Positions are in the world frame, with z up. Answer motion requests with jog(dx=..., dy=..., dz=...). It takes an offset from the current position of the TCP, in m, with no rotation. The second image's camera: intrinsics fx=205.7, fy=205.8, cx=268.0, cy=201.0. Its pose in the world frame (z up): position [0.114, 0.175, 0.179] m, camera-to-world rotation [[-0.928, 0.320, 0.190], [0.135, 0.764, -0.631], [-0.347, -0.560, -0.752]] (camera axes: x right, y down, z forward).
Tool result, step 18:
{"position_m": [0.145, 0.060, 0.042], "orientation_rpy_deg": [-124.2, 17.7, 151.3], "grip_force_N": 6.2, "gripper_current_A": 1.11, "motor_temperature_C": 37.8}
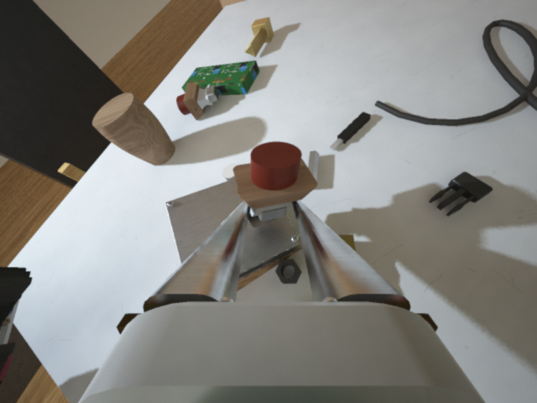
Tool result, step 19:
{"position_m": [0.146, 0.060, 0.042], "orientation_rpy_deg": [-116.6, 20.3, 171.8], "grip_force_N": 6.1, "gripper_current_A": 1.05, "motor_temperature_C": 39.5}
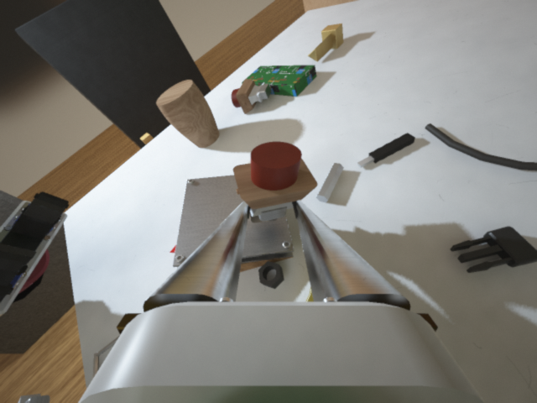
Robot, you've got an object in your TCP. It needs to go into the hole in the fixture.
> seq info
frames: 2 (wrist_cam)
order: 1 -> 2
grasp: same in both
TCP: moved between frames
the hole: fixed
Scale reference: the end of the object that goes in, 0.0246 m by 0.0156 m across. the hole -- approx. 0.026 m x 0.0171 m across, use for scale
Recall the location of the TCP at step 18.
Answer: [0.145, 0.060, 0.042]
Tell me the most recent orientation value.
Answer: [-116.6, 20.3, 171.8]
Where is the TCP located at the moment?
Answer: [0.146, 0.060, 0.042]
